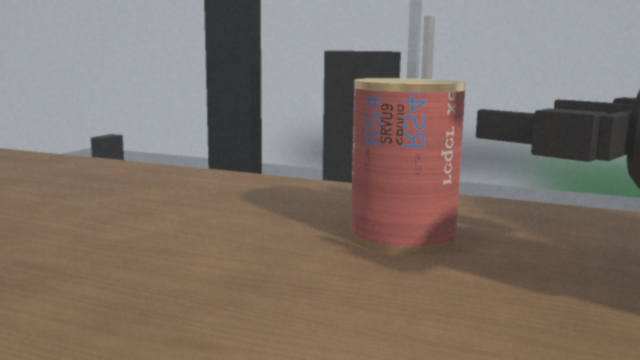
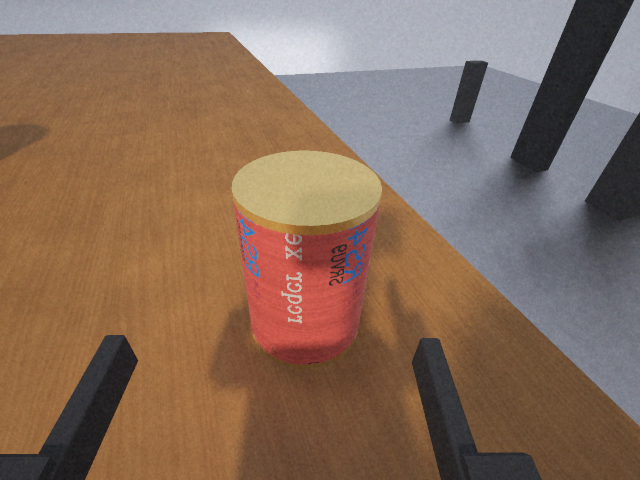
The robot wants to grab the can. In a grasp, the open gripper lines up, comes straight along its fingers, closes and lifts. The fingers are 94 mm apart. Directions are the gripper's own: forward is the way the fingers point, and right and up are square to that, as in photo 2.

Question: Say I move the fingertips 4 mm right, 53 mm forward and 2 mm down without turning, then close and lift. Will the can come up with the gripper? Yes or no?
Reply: No

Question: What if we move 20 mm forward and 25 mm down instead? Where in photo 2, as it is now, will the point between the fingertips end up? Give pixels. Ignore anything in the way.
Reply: [282, 339]

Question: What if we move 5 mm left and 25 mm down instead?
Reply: [265, 385]

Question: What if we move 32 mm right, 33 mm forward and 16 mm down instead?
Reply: [357, 304]

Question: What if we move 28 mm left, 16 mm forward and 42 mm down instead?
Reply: [221, 371]
